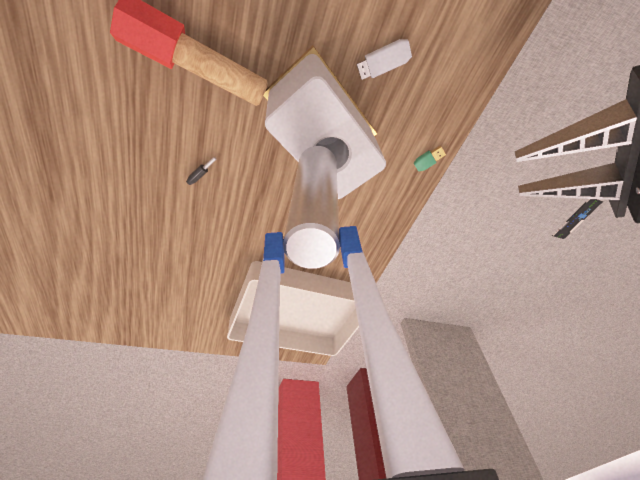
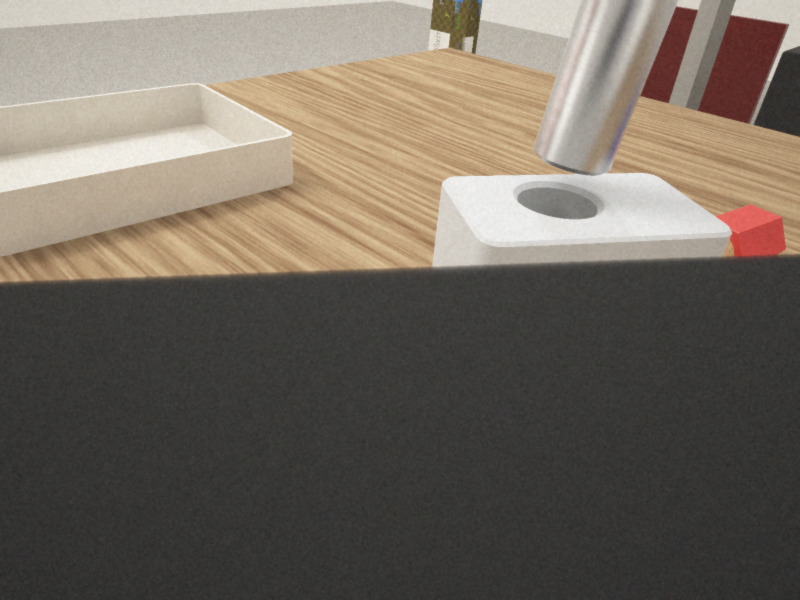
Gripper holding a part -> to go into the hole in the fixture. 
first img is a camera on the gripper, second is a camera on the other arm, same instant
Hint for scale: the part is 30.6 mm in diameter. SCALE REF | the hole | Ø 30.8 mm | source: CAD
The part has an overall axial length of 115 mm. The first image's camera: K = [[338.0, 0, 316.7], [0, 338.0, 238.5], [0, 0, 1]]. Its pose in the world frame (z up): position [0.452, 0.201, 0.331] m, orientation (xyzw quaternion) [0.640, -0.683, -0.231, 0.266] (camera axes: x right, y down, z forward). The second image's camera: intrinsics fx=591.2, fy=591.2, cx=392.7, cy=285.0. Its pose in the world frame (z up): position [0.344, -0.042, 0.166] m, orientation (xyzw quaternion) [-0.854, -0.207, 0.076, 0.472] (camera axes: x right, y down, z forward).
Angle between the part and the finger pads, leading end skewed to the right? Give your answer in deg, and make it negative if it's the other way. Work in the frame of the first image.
5

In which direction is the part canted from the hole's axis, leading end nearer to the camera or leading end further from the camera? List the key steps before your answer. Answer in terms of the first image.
If it were straight, the part would be seen about 29° from end-on
It's seen about 23° from end-on
Its tail end leans 29 - 23 = 6° nearer to the camera, so its leading end points further from the camera
Final answer: Further

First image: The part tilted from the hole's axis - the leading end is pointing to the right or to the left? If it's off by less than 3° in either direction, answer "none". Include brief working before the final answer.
Leading end at (317, 163)
50 mm back along its center line: (315, 192)
If it were straight, that would be at (322, 198)
The difference has a component of 5.7 px to the left
At about 1.44 px/mm, that's 5.7 / 1.44 = 4.0 mm
Its tail end leans asin(4.0 / 50) = 5° that way, so its leading end points to the right
Final answer: Right

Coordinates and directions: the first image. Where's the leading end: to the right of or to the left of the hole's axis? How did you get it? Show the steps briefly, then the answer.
Leading end at (317, 163), hole at (331, 155)
Gap along the axis ≈ 10.9 mm
Pushed straight in, it lands at (316, 156)
Its miss has a component of 14.3 px to the left
Scale that way ≈ 1.2 px/mm
Offset = 14.3 / 1.2 = 11.9 mm
Final answer: Left
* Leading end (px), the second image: (569, 162)
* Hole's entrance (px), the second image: (558, 198)
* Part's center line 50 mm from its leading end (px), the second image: (619, 26)
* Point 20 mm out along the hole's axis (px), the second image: (569, 149)
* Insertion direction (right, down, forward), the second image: [-0.07, 0.84, 0.54]
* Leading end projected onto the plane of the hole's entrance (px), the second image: (563, 188)

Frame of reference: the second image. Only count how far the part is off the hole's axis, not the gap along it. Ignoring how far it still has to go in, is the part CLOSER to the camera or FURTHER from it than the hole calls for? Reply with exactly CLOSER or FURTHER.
FURTHER

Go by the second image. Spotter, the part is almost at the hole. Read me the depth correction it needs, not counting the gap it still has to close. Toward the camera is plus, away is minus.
+12.0 mm
